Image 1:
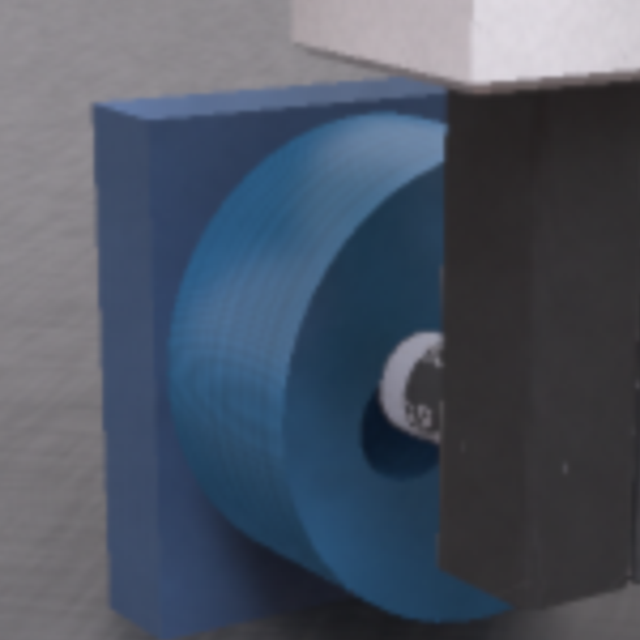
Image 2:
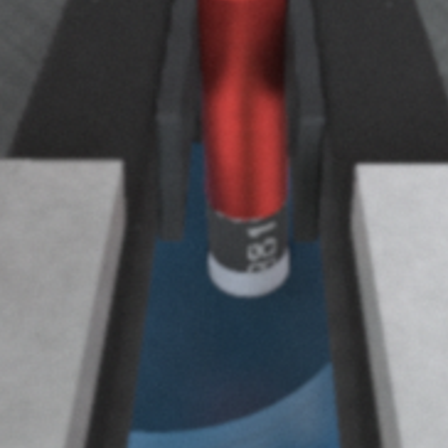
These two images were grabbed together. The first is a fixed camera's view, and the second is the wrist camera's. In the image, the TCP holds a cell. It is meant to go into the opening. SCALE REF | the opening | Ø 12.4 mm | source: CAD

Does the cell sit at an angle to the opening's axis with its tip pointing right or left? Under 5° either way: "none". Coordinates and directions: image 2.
none
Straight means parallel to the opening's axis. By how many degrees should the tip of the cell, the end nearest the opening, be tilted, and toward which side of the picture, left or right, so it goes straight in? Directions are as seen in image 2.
2° to the left
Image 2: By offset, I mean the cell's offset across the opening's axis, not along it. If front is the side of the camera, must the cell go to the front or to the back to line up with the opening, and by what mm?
To the back, 5.1 mm.
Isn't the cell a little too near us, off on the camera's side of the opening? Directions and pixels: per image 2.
Yes
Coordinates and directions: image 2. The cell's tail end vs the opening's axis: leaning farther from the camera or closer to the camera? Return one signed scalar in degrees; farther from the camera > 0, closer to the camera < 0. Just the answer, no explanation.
0
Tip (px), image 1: (420, 381)
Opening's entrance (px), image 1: (409, 424)
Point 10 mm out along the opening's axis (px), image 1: (464, 448)
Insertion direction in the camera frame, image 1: [-0.60, -0.29, 0.74]
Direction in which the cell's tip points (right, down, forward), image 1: [-0.63, -0.29, 0.72]
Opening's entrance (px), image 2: (250, 250)
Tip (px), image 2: (249, 268)
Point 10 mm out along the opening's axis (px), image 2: (252, 192)
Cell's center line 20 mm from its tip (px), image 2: (245, 145)
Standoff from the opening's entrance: 1.6 mm
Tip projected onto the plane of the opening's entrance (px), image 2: (248, 277)
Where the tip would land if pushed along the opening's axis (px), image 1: (411, 377)
